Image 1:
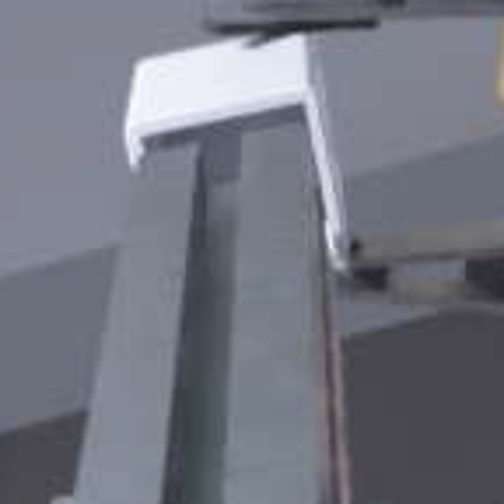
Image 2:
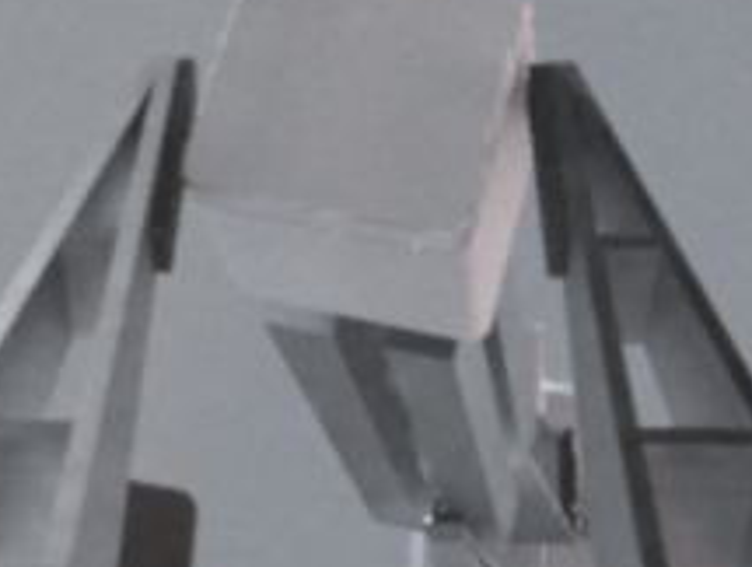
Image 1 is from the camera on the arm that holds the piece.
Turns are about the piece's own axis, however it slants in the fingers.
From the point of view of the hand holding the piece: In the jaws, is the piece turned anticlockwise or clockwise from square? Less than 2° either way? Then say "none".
anticlockwise
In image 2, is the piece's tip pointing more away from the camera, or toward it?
toward
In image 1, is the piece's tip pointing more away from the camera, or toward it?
away
